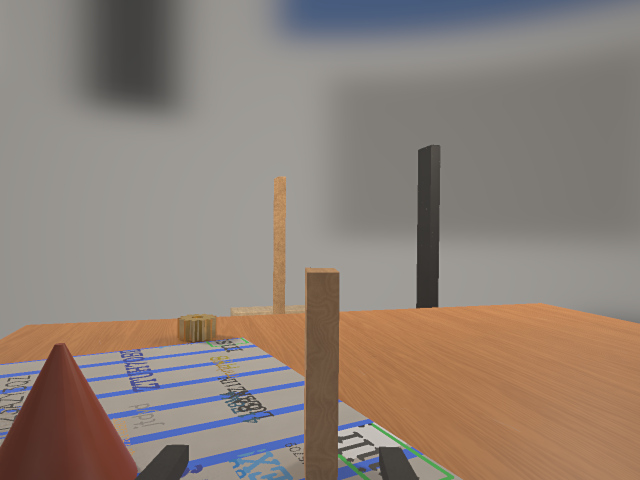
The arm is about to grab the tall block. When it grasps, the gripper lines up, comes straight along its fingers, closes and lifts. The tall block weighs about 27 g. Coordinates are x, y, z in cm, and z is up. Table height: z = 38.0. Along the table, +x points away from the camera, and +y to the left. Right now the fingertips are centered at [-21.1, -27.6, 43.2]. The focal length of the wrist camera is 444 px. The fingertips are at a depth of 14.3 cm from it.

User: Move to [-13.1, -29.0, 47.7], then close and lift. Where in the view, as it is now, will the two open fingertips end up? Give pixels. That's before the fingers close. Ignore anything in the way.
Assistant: [265, 283] and [387, 284]

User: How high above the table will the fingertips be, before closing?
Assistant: 9.7 cm

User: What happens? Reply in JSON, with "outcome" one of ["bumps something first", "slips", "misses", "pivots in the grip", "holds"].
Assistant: {"outcome": "holds"}
